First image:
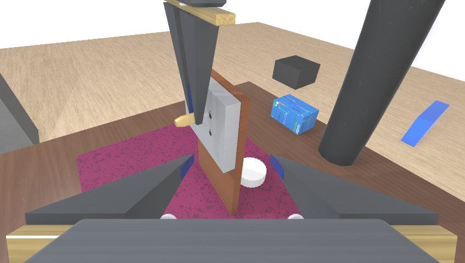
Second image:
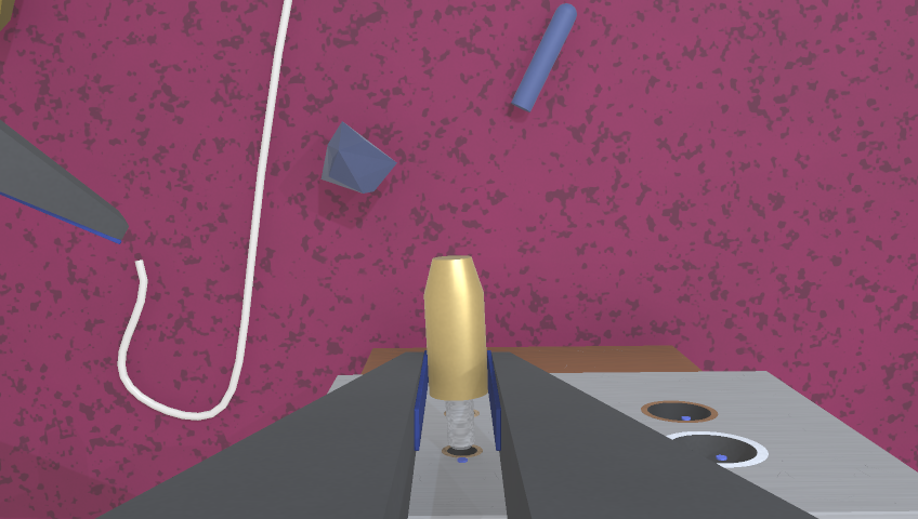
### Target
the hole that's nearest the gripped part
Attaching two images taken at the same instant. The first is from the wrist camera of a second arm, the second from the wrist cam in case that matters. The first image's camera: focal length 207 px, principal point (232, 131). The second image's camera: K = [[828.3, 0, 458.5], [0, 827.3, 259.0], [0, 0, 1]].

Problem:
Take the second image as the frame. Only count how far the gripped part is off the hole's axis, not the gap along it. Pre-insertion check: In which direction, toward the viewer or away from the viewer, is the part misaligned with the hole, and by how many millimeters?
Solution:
Toward the viewer, 3.5 mm

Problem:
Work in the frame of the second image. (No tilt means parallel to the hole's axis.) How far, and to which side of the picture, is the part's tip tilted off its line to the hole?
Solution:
2.4° to the right

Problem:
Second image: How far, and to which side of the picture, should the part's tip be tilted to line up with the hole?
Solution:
2.4° to the left

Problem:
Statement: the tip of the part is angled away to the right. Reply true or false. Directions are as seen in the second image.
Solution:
true
